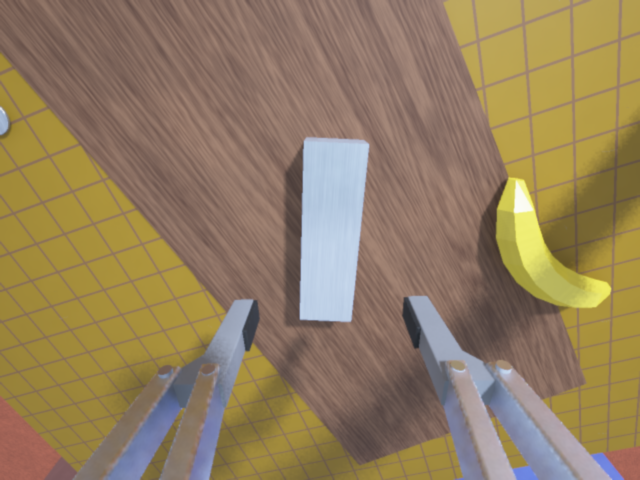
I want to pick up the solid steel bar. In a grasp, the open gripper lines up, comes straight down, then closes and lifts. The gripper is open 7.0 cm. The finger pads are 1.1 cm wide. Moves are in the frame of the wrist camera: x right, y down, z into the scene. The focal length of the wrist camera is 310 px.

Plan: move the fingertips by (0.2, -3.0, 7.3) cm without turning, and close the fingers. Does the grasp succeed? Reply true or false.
false
